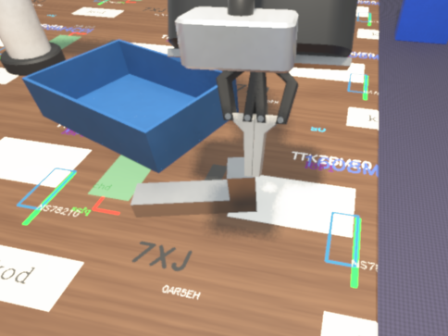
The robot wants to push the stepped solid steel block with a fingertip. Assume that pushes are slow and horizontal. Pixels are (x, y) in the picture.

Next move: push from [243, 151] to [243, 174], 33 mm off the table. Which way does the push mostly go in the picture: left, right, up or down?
down

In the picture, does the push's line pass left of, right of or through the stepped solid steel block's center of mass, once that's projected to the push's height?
Right of it

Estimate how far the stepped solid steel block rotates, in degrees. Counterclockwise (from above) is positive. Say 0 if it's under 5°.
-14
